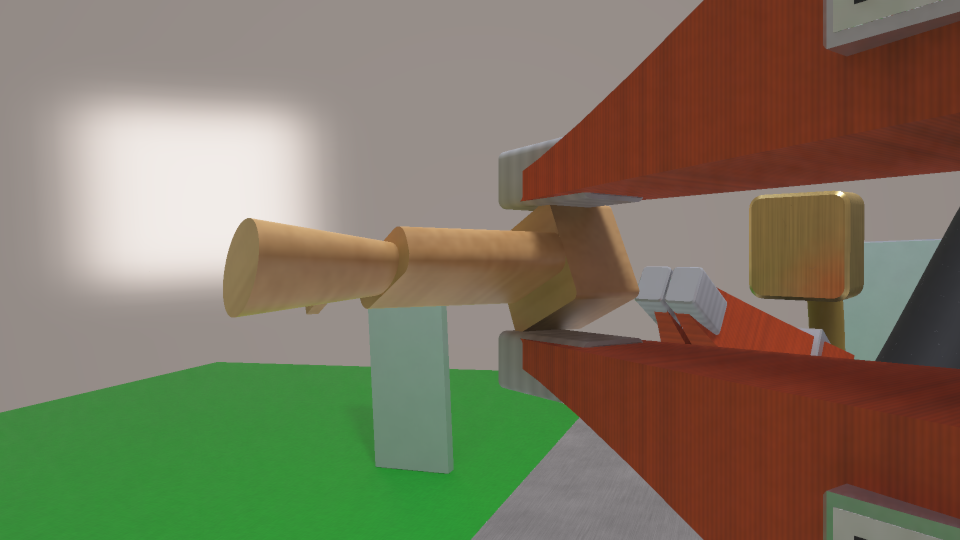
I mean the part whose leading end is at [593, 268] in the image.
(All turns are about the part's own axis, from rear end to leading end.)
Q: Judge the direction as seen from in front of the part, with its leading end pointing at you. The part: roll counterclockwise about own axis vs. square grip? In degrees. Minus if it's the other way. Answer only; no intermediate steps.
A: -25
